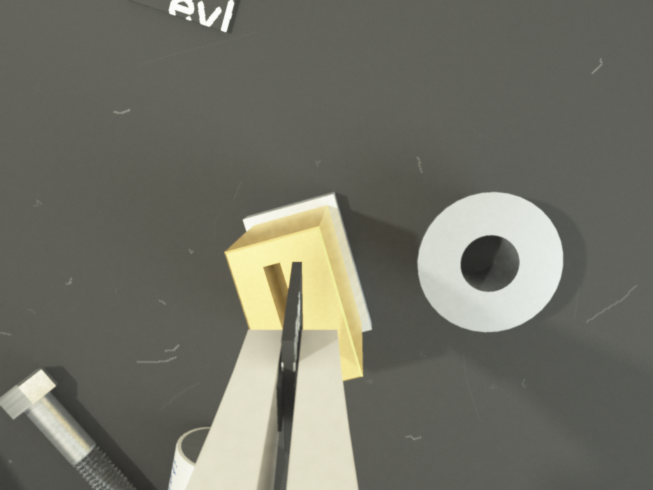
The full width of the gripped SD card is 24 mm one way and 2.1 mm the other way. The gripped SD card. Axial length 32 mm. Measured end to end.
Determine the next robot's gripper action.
Tilt the gripped SD card's back end 6° to the left and 9° toward the viewer, pivoting on its leading end. Twist it 16° anticlockwise, as seen from its back end. Shift the gripped SD card 2.2 mm to the left and 7.2 mm away from the viewer. Then guide it straight in.
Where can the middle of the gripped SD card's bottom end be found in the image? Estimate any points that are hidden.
x=298, y=312
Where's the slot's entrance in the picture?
x=287, y=315
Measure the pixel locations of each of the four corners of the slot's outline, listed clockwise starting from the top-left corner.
x=262, y=266, x=280, y=262, x=310, y=362, x=293, y=366
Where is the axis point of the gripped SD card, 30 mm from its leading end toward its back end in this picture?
x=290, y=397
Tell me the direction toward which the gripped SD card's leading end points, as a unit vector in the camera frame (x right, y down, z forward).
[0.00, -0.37, 0.93]
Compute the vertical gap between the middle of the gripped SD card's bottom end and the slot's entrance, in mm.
16.8 mm
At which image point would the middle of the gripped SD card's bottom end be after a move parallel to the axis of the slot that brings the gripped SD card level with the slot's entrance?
x=305, y=291
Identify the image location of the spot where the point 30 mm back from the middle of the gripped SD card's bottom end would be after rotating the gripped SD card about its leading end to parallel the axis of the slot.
x=279, y=368
